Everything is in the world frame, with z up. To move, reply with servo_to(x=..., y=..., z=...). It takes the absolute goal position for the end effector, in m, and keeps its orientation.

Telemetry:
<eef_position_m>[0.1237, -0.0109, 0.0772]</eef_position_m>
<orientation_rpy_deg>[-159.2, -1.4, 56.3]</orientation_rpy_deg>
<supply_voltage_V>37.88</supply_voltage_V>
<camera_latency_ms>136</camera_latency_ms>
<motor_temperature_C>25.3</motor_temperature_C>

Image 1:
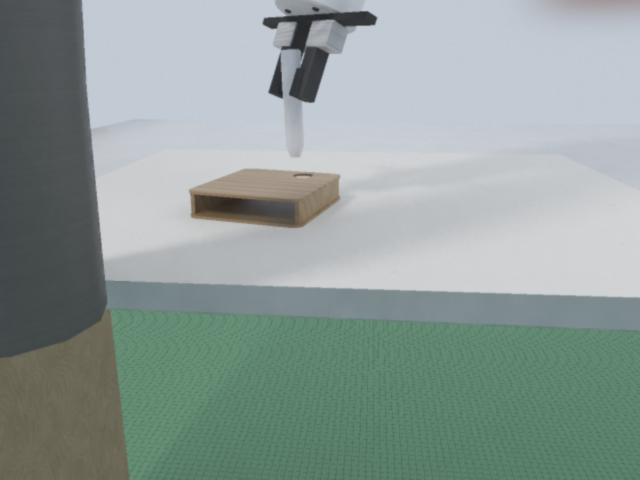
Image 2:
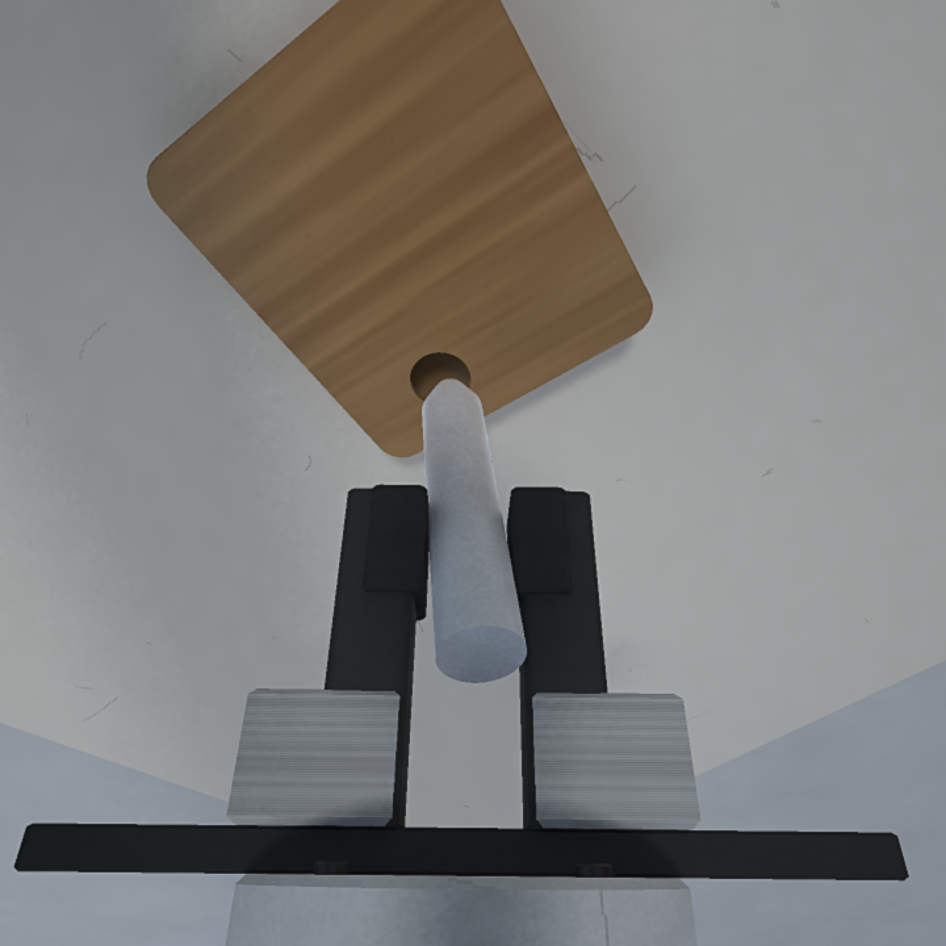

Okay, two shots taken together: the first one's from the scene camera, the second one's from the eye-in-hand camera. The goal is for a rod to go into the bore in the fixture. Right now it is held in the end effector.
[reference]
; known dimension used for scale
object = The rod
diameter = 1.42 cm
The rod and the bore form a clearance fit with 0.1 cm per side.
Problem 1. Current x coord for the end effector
0.1237

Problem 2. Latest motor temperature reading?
25.3 C

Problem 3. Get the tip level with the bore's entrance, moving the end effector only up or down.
servo_to(x=0.1237, y=-0.0109, z=0.0629)

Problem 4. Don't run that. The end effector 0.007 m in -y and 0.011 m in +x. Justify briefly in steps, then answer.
Now at [0.1237, -0.0109, 0.0772]
Move by [0.0110, -0.0070, 0.0000]
x: 0.1237 + 0.0110 = 0.1347
y: -0.0109 - 0.0070 = -0.0179
z: 0.0772 + 0.0000 = 0.0772
Final answer: servo_to(x=0.1347, y=-0.0179, z=0.0772)
